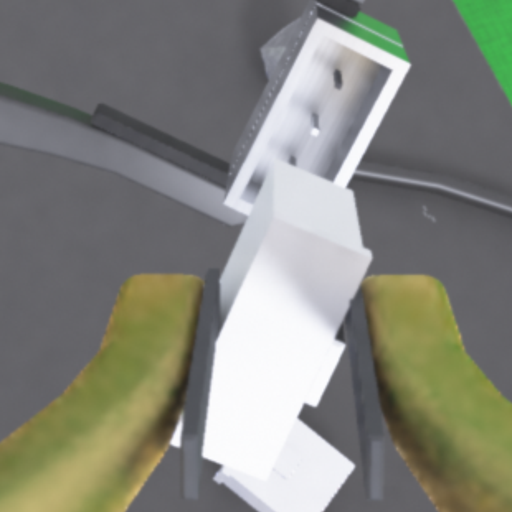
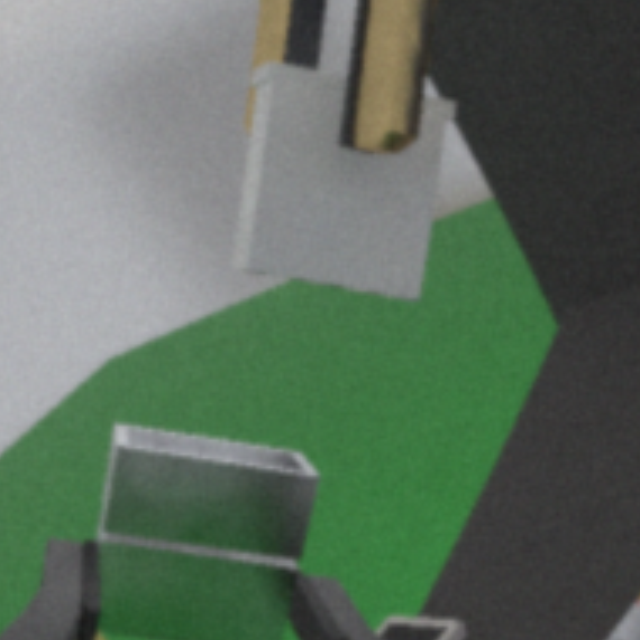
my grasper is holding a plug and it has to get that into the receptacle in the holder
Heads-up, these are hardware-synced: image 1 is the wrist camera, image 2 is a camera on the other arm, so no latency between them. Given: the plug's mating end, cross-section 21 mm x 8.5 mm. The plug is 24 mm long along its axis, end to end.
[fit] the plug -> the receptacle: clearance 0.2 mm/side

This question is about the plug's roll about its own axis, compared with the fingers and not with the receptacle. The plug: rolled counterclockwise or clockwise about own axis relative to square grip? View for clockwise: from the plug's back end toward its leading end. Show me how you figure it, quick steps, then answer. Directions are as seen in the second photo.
Across its leading end, its midline runs from (238, 269) to (405, 298)
Square in the fingers, that would run from (253, 273) to (387, 293)
So it's rolled about 23° clockwise
=> Clockwise
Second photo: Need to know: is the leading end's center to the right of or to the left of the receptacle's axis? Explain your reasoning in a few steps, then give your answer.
Leading end at (324, 283), receptacle at (214, 449)
Gap along the axis ≈ 22.3 mm
Pushed straight in, it lands at (289, 462)
Its miss has a component of 76.5 px right
Scale that way ≈ 8.19 px/mm
Offset = 76.5 / 8.19 = 9.3 mm
=> Right
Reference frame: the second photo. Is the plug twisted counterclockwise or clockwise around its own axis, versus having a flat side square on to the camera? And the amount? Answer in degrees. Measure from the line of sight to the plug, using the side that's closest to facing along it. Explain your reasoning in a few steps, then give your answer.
Across its leading end, its midline runs from (238, 269) to (405, 298)
Square to the camera, that would run from (237, 268) to (411, 300)
So it's rolled about 16° counterclockwise
=> 16° counterclockwise
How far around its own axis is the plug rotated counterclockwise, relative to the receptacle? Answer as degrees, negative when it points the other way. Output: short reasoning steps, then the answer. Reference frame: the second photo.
Across its leading end, its midline runs from (238, 269) to (405, 298)
Matched to the receptacle, that would run from (237, 269) to (407, 298)
So it's rolled about 3° counterclockwise
=> 3
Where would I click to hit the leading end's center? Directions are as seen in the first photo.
(271, 265)
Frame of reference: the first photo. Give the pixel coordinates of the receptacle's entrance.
(315, 135)
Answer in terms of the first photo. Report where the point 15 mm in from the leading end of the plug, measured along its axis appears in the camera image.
(270, 315)
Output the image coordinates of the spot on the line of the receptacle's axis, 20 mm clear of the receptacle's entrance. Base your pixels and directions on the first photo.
(317, 181)
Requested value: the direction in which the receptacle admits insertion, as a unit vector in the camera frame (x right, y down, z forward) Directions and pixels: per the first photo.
[0.00, -0.31, 0.95]
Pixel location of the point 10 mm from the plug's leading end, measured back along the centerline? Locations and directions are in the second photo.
(337, 201)
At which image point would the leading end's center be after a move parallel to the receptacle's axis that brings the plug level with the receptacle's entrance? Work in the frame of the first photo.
(274, 203)
